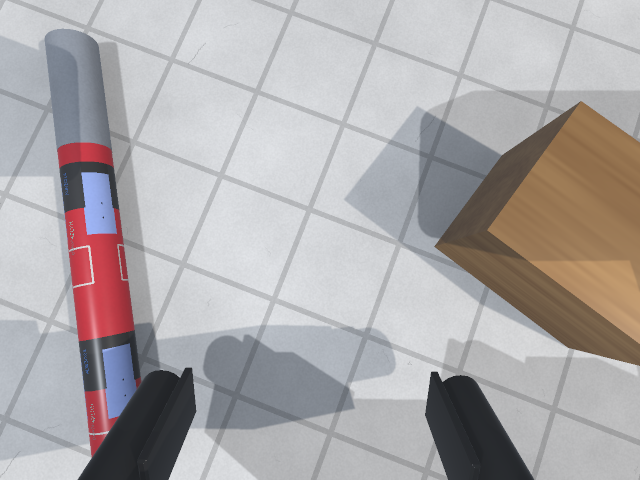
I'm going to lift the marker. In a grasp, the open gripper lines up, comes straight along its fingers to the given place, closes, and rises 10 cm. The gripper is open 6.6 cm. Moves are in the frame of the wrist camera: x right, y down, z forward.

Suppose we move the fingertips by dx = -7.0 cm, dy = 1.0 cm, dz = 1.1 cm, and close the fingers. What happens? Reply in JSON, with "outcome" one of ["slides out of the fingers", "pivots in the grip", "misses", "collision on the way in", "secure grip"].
{"outcome": "secure grip"}

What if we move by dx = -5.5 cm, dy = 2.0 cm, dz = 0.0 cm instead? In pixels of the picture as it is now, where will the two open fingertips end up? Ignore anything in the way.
(0, 461) and (235, 464)
